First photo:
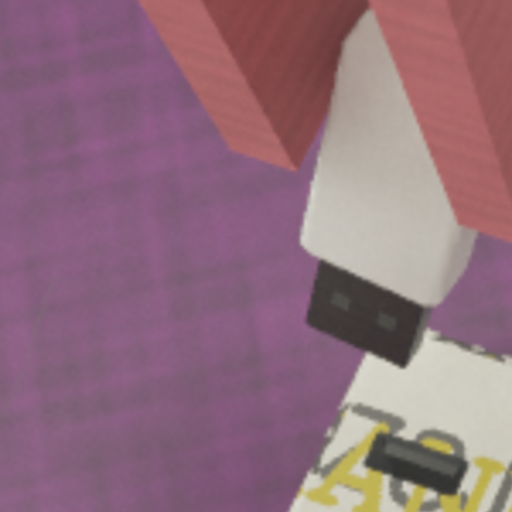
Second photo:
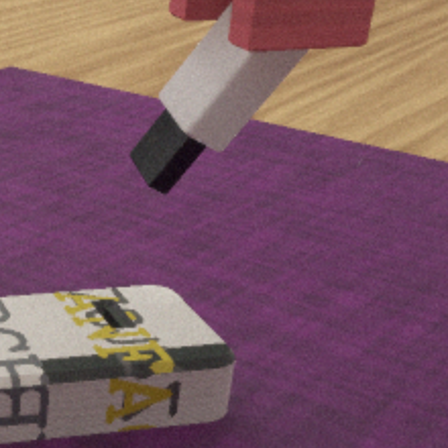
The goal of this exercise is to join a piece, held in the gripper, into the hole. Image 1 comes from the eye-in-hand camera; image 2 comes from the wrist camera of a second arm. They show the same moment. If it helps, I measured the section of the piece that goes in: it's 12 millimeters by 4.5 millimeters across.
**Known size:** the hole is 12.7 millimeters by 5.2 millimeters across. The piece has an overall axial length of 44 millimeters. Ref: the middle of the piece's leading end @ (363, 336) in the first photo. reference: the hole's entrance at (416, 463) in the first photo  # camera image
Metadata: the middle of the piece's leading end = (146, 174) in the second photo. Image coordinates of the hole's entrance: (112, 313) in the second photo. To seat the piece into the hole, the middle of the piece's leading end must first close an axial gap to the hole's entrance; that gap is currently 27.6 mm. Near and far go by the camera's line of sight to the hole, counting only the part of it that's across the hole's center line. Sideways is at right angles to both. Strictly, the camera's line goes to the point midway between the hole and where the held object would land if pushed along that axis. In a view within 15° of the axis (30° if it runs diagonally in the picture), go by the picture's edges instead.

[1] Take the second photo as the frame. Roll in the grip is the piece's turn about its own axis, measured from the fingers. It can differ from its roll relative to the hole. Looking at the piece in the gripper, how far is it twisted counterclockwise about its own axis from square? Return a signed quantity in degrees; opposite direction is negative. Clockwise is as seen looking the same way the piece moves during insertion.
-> 3

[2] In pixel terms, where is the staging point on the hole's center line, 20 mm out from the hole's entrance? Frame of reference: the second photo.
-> (122, 219)

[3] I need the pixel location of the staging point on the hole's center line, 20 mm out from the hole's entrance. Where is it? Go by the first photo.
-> (380, 407)

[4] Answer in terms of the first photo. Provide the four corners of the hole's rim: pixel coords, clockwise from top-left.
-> (378, 429), (471, 461), (454, 498), (360, 466)

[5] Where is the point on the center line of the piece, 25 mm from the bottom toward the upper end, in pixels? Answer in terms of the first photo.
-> (409, 162)

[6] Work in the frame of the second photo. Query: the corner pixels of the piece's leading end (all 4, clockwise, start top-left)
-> (127, 154), (145, 163), (166, 196), (147, 186)

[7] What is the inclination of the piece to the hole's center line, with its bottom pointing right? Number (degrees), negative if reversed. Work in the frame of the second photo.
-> -32

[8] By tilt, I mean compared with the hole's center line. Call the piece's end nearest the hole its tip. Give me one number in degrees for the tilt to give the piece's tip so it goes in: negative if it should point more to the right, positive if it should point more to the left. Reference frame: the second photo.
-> -32°

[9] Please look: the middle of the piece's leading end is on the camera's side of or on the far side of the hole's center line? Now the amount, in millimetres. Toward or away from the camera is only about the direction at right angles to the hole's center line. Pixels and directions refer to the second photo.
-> far side, 4 mm

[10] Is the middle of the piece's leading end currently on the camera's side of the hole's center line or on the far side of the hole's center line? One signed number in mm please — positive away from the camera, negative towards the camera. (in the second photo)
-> 4

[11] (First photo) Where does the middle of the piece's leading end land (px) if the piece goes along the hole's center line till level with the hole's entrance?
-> (414, 422)

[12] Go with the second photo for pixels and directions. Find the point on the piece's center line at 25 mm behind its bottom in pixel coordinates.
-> (236, 65)

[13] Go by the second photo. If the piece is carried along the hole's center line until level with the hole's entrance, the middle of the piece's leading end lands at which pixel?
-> (131, 306)
